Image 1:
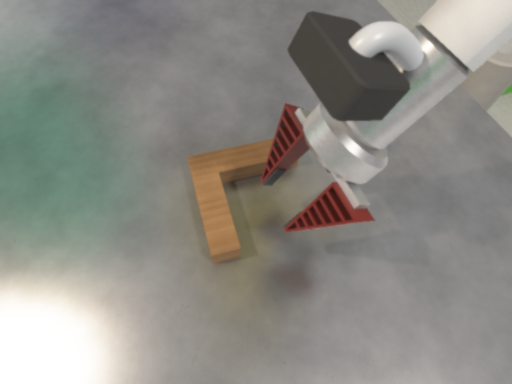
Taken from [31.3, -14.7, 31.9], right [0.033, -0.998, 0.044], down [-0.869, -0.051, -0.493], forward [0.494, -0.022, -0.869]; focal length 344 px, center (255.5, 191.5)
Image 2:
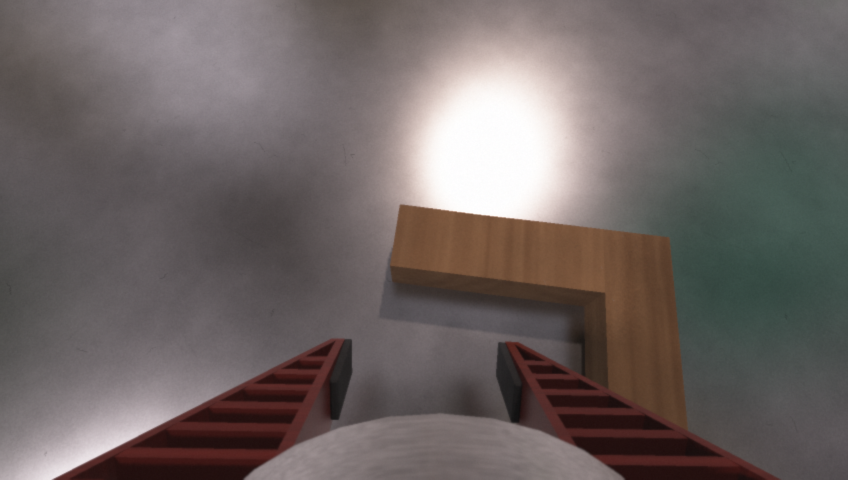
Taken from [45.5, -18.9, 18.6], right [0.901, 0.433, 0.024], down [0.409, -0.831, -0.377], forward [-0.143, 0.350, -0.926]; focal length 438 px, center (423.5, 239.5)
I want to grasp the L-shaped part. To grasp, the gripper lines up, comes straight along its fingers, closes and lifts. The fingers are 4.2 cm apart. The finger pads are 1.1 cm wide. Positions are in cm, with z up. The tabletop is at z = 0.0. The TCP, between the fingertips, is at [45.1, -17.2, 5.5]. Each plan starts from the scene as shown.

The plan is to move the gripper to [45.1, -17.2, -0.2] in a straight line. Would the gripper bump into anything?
Yes

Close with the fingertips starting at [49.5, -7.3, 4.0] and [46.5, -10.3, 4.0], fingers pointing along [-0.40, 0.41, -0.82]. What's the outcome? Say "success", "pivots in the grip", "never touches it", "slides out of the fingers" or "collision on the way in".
never touches it

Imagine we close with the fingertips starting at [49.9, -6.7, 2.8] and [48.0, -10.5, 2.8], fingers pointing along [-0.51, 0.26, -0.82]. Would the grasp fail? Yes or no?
Yes

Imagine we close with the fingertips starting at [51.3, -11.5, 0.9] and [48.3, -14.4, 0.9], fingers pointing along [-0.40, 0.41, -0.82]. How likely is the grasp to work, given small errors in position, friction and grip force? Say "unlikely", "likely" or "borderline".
unlikely

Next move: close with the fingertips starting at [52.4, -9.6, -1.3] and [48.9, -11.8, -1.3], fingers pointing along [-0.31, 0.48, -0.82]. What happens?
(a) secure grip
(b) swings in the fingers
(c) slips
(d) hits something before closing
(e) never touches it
d
